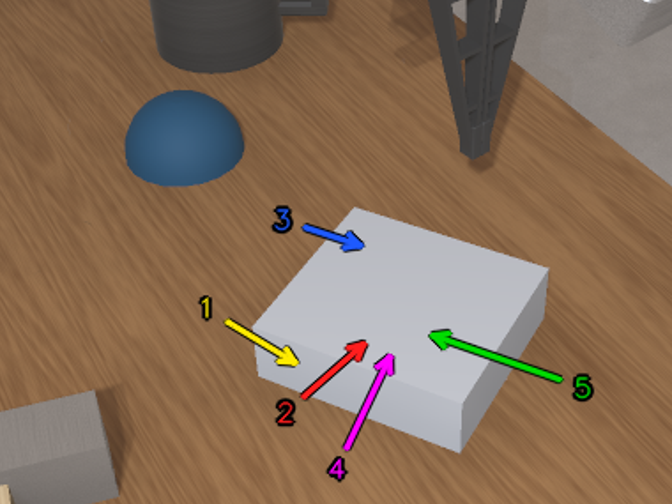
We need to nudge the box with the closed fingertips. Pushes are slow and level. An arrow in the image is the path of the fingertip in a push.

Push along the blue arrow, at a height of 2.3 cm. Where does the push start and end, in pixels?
From (305, 227) to (360, 245)

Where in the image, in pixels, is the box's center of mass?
(403, 322)

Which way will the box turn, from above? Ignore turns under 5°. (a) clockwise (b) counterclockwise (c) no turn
a
